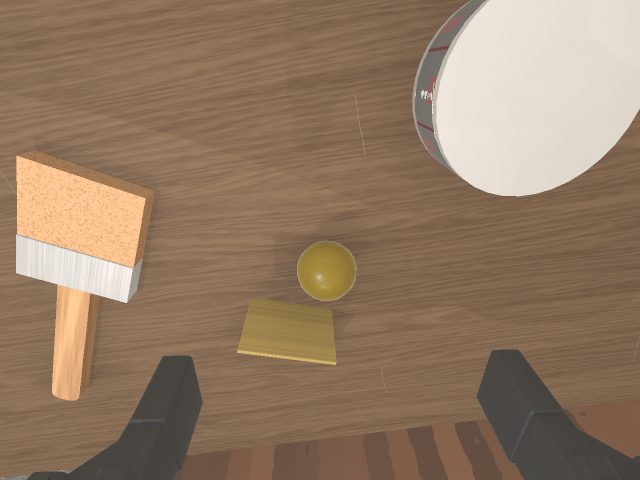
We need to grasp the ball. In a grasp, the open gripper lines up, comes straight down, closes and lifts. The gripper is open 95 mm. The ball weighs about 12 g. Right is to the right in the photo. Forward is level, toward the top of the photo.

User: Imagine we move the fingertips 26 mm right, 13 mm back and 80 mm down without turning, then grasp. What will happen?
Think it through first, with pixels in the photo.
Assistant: Open fingertips: [290, 277] and [457, 275]
Their height above the table: 20 mm
Way in: clear.
The fingers overlap it by 14 mm from their tips.
Width at the pads: 32 mm
Once gripped, the pads press on it about 10° from head-on.
Weight: about 12 g
Center of mass: [326, 270], 3 mm horizontally from the middle of where it's gripped
The pads can hold that.
Answer: It's held firmly, and lifts cleanly.

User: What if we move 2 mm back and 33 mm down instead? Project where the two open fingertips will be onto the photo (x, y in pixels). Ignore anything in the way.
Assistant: [222, 318] and [446, 315]

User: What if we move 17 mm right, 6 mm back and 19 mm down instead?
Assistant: [259, 348] and [498, 344]

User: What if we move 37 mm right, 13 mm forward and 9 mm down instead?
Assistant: [308, 327] and [582, 323]
